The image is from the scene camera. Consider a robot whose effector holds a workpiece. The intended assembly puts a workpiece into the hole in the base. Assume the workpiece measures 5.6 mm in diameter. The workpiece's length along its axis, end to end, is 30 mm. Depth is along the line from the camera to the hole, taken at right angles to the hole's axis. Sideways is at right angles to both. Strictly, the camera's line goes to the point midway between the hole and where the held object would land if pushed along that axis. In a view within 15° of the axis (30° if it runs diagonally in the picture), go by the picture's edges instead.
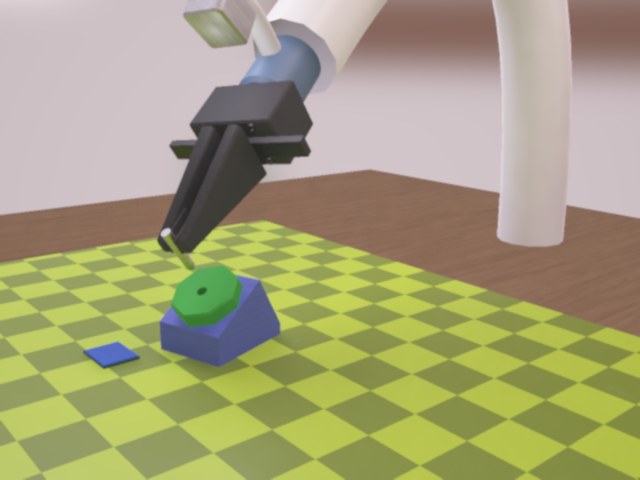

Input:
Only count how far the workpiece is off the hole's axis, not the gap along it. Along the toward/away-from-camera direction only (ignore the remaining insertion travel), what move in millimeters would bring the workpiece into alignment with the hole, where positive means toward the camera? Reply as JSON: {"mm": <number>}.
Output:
{"mm": 4.2}
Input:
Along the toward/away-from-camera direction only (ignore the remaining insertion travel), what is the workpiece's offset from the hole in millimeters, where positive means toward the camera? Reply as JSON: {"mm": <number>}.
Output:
{"mm": -4.2}
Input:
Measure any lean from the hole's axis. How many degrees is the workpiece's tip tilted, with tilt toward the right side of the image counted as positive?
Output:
5.6°
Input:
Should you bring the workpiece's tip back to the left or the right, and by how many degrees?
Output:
The left, 5.6°
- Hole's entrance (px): (201, 291)
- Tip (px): (192, 268)
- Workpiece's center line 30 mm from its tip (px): (166, 233)
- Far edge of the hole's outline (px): (200, 288)
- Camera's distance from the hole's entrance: 40.8 cm
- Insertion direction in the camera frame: [0.27, 0.71, 0.65]
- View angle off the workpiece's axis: 52.4 degrees
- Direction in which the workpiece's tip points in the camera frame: [0.35, 0.66, 0.66]
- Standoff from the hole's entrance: 14.6 mm
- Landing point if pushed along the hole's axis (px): (202, 285)
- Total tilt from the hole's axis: 5.6 degrees
